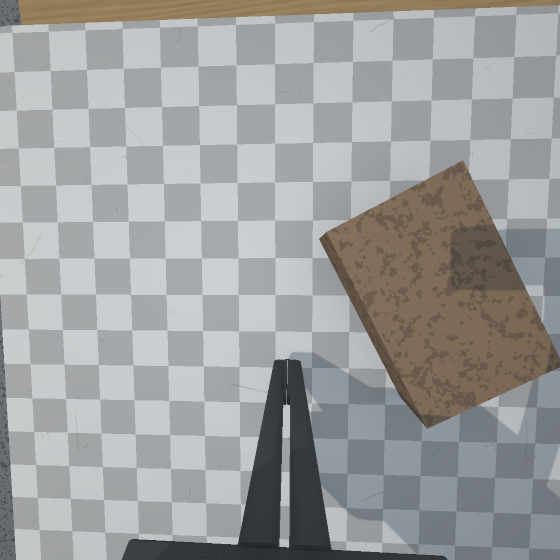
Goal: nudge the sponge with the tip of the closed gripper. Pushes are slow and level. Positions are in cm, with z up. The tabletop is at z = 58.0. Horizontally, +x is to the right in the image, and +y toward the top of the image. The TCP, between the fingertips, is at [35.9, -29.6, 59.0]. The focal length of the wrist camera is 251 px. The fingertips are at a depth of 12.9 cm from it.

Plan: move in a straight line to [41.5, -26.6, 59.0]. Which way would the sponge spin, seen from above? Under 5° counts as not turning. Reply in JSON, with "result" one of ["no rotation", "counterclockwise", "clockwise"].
{"result": "no rotation"}

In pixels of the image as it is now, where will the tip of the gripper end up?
[400, 305]

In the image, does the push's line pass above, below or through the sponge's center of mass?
Through it

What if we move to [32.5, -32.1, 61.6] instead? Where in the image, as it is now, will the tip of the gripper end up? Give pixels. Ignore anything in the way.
[208, 442]

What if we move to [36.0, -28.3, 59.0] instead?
[289, 337]

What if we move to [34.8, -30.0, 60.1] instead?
[264, 380]
